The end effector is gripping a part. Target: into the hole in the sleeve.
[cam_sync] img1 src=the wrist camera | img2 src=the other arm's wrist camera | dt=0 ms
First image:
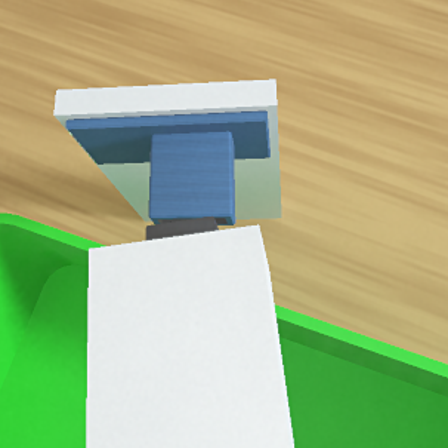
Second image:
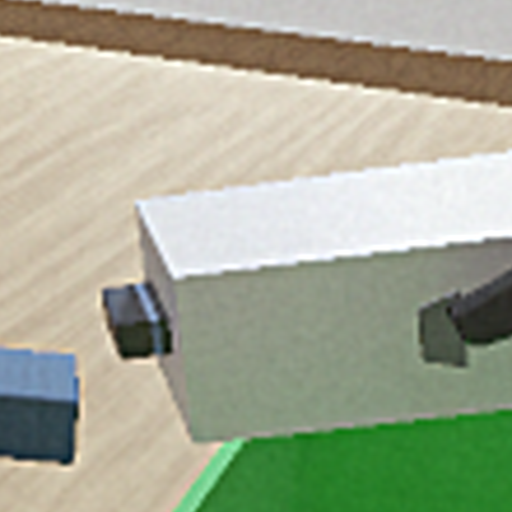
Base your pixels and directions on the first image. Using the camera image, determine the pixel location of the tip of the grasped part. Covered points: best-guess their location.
(182, 225)

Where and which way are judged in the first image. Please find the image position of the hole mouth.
(192, 221)

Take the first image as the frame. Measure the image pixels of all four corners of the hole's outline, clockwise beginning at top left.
(157, 219), (225, 217), (227, 224), (161, 225)

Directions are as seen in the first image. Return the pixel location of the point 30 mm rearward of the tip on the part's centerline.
(194, 402)

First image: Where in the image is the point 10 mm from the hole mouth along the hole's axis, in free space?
(192, 272)

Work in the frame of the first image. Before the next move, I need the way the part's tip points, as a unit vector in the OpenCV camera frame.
[-0.08, -0.82, 0.57]

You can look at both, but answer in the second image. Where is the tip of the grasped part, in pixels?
(110, 323)

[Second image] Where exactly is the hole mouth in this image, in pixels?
(75, 408)

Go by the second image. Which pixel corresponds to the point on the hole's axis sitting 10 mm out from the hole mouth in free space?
(156, 416)

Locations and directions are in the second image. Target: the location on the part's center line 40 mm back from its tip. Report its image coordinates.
(438, 283)

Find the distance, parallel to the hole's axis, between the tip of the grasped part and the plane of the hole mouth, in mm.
3 mm

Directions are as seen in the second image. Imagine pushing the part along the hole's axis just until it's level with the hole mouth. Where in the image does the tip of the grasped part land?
(82, 321)

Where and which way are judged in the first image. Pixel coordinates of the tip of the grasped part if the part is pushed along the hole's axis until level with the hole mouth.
(182, 207)

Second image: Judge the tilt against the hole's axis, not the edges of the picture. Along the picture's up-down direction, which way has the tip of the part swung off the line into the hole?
Downward

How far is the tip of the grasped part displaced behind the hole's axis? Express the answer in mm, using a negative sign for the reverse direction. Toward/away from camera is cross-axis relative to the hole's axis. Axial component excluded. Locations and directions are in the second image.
-5

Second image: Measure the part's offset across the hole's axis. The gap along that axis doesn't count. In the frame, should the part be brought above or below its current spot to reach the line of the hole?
Below

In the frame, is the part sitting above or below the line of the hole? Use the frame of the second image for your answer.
Above

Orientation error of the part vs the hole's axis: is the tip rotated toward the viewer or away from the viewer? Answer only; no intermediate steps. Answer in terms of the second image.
toward

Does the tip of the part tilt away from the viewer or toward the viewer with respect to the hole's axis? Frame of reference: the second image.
toward

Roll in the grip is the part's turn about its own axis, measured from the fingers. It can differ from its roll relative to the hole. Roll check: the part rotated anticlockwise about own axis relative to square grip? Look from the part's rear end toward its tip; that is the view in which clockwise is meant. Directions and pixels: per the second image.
yes
